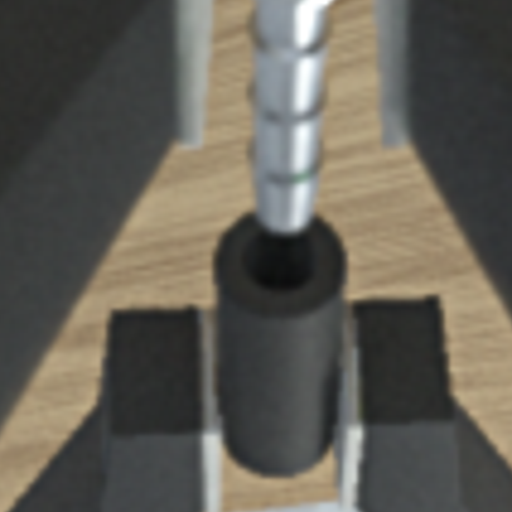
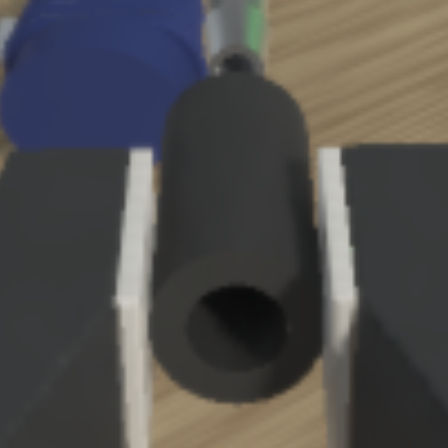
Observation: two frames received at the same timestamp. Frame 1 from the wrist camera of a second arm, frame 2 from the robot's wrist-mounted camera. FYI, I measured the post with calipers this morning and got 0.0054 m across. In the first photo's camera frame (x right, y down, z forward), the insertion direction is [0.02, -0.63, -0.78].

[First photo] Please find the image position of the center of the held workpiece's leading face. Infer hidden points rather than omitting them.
[280, 259]
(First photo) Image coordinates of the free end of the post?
[284, 205]
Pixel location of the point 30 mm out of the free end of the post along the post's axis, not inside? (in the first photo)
[279, 397]
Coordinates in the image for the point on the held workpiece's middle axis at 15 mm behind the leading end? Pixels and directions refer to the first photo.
[278, 359]
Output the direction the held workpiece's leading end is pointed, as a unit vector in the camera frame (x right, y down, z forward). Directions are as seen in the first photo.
[0.01, -0.65, -0.76]
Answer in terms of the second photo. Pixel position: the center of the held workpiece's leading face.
[235, 137]
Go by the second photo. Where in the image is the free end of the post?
[236, 71]
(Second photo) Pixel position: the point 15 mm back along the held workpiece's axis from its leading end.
[236, 237]
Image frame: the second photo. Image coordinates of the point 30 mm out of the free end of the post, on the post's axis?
[237, 280]
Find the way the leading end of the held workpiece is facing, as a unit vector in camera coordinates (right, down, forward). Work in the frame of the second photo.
[-0.01, -0.47, 0.88]
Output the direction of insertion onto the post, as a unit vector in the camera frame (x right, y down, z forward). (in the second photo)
[-0.01, -0.50, 0.87]
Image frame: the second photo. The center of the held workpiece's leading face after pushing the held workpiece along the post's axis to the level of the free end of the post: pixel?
[235, 82]
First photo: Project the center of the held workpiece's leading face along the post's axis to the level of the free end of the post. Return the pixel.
[282, 194]
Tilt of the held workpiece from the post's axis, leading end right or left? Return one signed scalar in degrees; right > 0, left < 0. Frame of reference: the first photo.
0
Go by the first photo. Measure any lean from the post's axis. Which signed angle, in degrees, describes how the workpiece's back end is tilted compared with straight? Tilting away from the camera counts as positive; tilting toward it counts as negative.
-2°
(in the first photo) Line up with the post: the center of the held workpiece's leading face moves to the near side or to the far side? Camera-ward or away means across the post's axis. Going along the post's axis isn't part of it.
Near side
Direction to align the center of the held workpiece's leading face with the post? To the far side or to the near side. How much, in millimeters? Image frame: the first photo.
Near side, 0.9 mm
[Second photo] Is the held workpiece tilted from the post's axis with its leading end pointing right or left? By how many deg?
0 degrees
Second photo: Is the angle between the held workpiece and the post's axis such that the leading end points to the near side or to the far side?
Far side
